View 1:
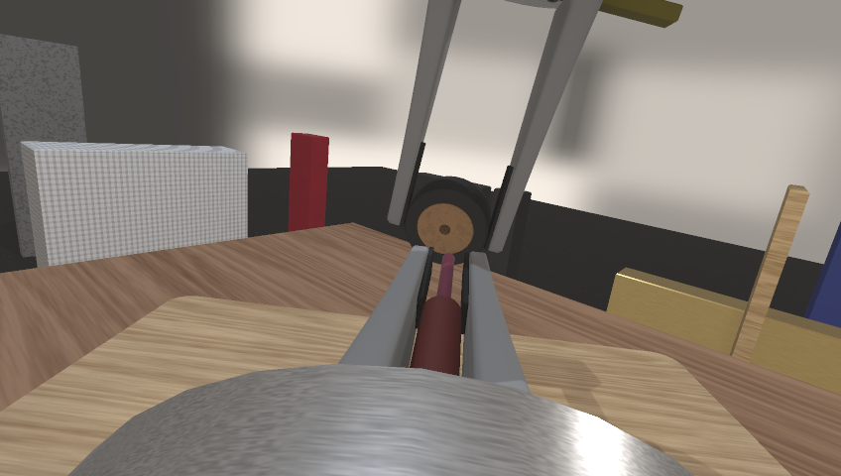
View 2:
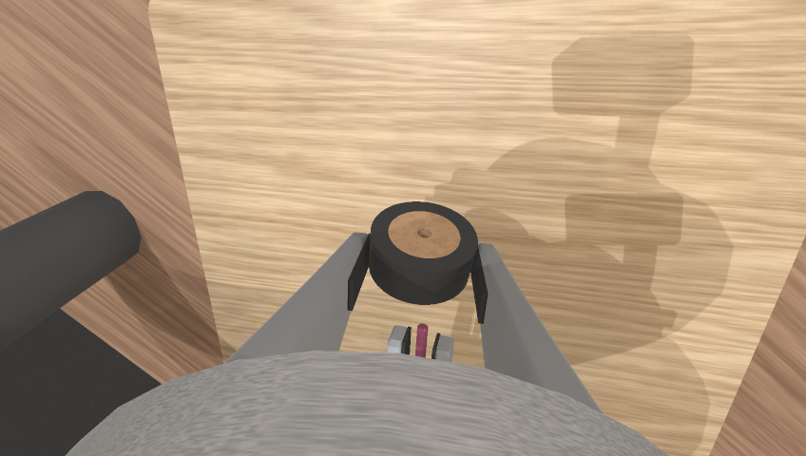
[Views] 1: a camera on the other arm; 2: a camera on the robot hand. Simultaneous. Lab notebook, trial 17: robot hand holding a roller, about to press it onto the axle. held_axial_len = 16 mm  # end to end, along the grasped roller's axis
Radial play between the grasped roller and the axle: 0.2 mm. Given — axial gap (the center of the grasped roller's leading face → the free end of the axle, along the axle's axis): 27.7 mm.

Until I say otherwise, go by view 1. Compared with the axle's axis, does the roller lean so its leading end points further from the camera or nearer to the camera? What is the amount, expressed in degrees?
8° further
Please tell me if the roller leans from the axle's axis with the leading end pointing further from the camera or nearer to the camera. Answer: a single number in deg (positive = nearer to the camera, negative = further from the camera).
-8
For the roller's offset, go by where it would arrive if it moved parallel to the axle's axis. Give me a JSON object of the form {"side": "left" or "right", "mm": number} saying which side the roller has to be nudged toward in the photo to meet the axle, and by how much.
{"side": "right", "mm": 3.1}
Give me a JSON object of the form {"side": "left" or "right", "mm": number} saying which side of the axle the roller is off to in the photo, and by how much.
{"side": "left", "mm": 3.1}
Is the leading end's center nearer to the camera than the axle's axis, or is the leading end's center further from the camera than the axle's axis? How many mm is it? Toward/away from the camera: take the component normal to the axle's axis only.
0.2 mm nearer
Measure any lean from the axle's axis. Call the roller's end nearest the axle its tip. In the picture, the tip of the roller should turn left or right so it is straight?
right
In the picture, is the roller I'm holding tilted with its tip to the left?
Yes
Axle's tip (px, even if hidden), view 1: (448, 257)
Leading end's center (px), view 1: (444, 229)
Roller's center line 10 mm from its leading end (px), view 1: (448, 219)
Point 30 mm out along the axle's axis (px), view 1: (452, 229)
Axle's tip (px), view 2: (422, 326)
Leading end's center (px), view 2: (418, 267)
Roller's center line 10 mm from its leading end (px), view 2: (422, 246)
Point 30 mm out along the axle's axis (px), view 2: (427, 262)
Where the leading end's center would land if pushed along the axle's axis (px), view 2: (414, 325)
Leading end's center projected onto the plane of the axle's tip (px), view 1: (440, 255)
